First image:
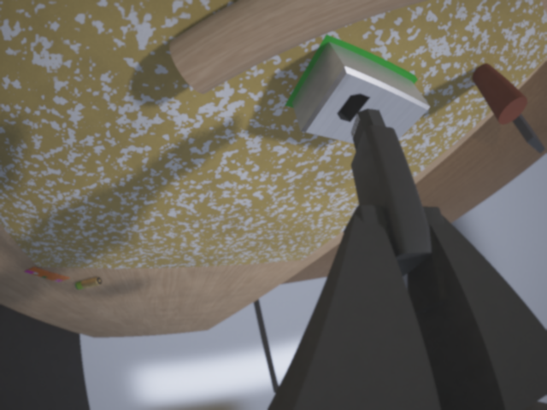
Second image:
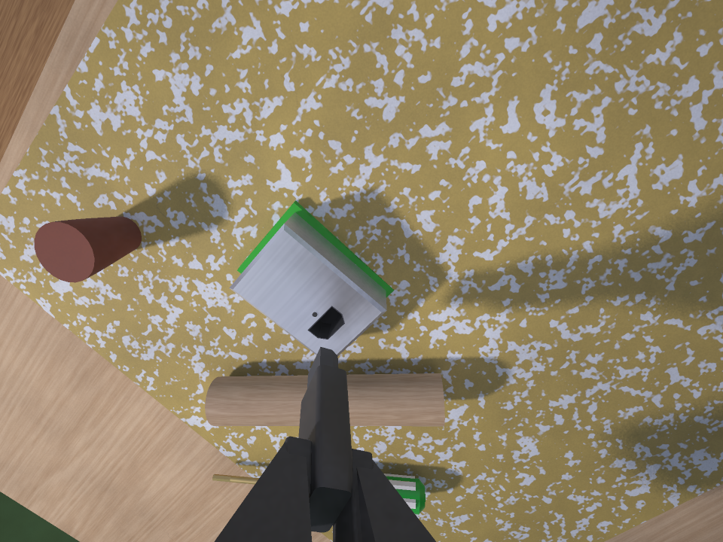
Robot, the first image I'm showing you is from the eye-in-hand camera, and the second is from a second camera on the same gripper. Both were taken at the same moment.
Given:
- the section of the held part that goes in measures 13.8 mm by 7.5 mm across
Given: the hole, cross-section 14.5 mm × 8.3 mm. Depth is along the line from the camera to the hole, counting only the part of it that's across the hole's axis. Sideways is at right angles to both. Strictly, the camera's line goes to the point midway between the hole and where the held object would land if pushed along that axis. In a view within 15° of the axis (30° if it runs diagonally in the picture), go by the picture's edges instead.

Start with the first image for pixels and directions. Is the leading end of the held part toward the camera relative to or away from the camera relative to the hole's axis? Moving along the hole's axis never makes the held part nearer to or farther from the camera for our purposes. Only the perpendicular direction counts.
Toward

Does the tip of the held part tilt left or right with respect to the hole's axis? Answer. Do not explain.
Right

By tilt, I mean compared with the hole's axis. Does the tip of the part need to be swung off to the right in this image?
No.

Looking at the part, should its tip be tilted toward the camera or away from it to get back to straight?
toward

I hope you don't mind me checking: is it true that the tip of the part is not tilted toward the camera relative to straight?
Yes

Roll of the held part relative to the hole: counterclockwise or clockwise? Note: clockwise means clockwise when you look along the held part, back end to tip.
Counterclockwise
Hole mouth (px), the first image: (352, 107)
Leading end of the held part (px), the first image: (363, 123)
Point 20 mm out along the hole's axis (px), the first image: (369, 143)
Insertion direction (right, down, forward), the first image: [-0.15, -0.86, 0.48]
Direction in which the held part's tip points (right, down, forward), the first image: [0.00, -0.84, 0.54]
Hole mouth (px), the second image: (327, 324)
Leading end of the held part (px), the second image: (323, 362)
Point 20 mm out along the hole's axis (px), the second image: (321, 353)
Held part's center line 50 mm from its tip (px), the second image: (322, 498)
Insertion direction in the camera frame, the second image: [0.04, -0.36, 0.93]
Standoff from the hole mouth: 16 mm
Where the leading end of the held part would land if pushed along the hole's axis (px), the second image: (328, 339)
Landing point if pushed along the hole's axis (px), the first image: (349, 95)

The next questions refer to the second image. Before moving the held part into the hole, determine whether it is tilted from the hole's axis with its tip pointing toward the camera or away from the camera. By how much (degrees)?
Toward, 5 degrees

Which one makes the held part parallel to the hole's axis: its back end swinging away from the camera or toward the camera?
Toward

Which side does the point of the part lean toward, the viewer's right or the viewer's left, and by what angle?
The viewer's left, 8°

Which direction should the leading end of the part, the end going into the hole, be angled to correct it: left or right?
right

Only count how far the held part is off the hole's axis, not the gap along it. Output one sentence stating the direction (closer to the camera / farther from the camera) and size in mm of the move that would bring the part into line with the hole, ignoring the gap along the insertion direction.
Move it 7 mm closer to the camera.

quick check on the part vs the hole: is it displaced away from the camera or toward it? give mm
away from the camera, 7 mm
